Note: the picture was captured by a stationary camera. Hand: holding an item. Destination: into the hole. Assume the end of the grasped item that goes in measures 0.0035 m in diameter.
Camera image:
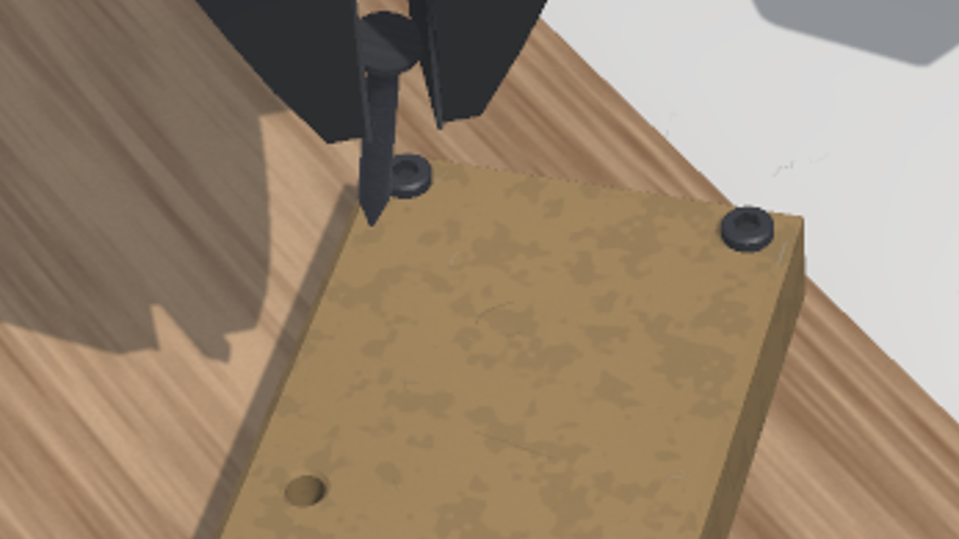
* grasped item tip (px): (371, 225)
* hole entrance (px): (304, 487)
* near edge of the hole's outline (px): (306, 502)
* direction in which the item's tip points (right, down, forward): [-0.08, 0.63, 0.78]
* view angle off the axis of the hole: 42°
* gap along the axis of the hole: 39.0 mm
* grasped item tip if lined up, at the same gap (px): (270, 245)
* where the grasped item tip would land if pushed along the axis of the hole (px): (400, 467)
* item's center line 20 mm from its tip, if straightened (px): (355, 90)
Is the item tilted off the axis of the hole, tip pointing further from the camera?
yes
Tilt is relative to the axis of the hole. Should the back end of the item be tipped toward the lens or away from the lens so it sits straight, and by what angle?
Away from the lens, 9°
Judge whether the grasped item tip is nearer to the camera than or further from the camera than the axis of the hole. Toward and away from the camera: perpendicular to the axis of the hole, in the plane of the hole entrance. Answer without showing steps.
further
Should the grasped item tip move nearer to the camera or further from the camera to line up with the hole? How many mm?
1.0 mm nearer
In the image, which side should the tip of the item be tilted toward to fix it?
Right
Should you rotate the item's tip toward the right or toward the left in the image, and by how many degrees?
Toward the right, 6°
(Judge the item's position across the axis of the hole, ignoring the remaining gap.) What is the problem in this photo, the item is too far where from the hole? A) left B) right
B
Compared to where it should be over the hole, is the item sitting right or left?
right
